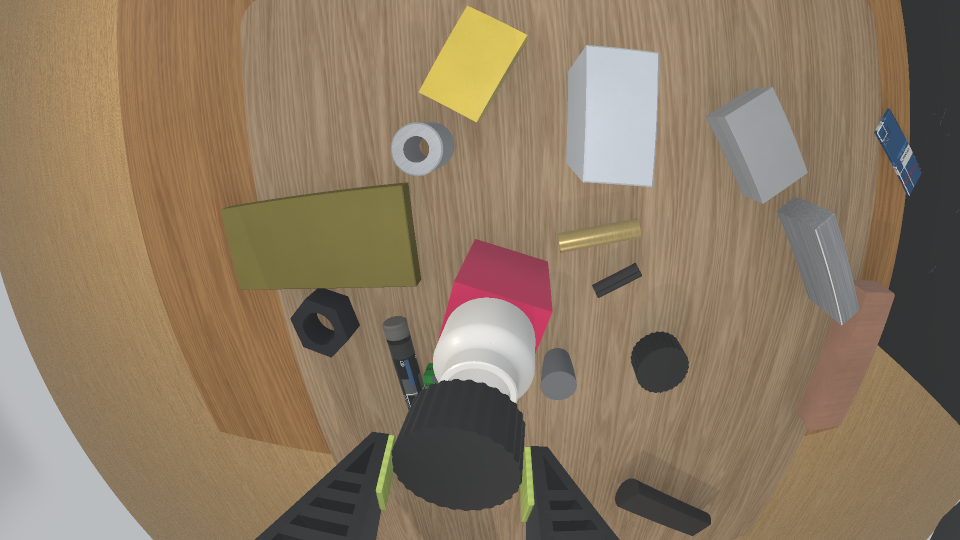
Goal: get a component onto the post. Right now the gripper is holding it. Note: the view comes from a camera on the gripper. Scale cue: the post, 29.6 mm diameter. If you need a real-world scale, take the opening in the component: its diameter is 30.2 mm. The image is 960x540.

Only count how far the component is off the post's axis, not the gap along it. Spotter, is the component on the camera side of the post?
Yes
